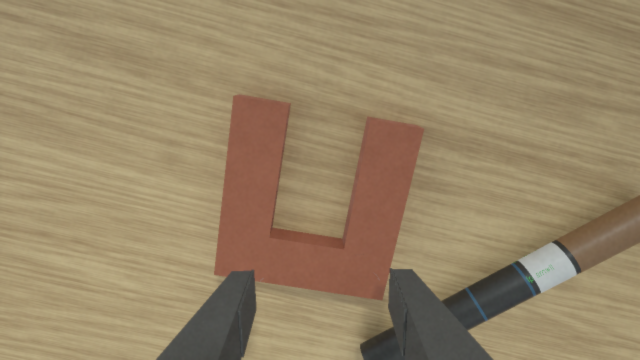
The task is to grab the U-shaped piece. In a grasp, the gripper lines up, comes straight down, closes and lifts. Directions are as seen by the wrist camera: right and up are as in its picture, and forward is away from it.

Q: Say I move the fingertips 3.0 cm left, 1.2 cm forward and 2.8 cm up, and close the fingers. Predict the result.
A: It's held firmly, and lifts cleanly.
